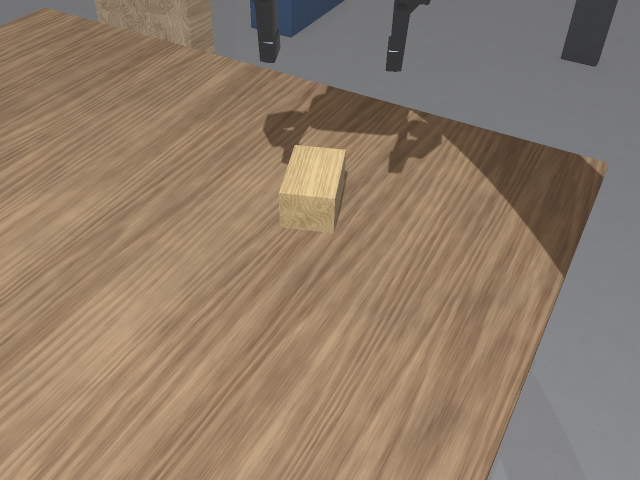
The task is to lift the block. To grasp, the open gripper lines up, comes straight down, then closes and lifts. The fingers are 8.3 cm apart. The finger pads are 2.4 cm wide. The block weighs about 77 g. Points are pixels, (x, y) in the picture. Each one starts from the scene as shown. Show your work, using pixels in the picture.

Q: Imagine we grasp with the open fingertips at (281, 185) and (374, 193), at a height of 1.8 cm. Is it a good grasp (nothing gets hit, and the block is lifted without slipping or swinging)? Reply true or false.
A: Way in: clear.
The fingers overlap it by 1.8 cm from their tips.
Width at the pads: 4.6 cm
Once gripped, the pads press on it head-on.
Weight: about 77 g
Center of mass: (313, 187), 0.1 cm horizontally from the middle of where it's gripped
The pads can hold that.
Answer: true

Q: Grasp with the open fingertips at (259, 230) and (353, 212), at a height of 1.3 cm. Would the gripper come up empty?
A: Way in: clear.
The fingers overlap it by 2.4 cm from their tips.
They meet a corner or a slope.
That's too steep for friction to hold.
Answer: Yes.

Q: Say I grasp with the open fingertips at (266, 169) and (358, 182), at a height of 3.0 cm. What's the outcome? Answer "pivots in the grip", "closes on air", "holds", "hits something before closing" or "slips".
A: Way in: clear.
The fingers overlap it by 0.6 cm from their tips.
Width at the pads: 4.7 cm
Once gripped, the pads press on it head-on.
Weight: about 77 g
Center of mass: (313, 187), 0.1 cm horizontally from the middle of where it's gripped
The pads can hold that.
Answer: holds
